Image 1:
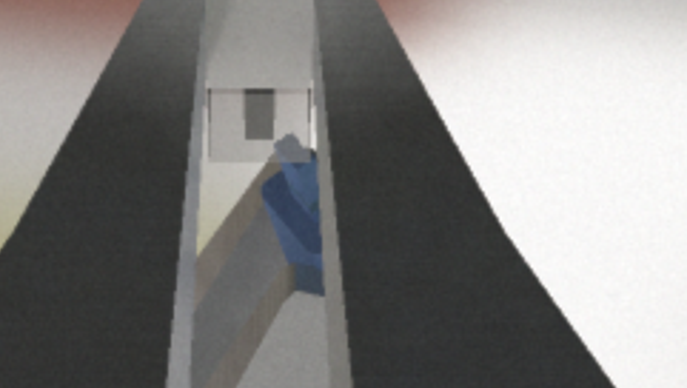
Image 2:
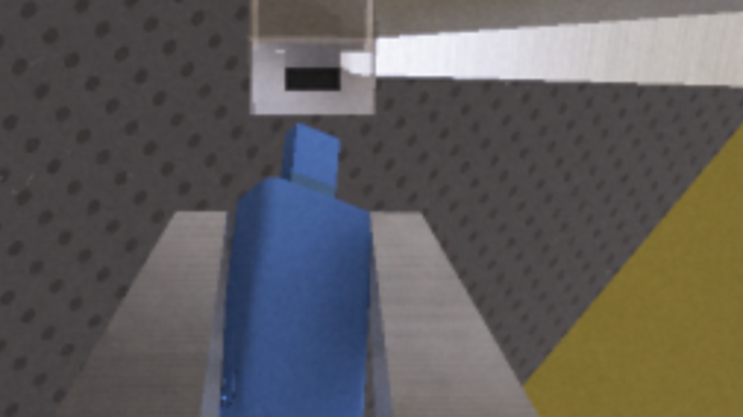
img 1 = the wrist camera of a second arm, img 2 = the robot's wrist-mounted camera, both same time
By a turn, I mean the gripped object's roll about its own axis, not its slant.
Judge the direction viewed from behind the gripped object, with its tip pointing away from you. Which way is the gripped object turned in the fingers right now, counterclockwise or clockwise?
Clockwise
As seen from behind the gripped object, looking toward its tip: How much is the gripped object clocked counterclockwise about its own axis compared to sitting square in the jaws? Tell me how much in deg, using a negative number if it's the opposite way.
-31
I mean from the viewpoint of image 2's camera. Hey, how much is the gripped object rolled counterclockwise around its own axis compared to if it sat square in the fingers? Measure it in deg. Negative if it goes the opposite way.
-31
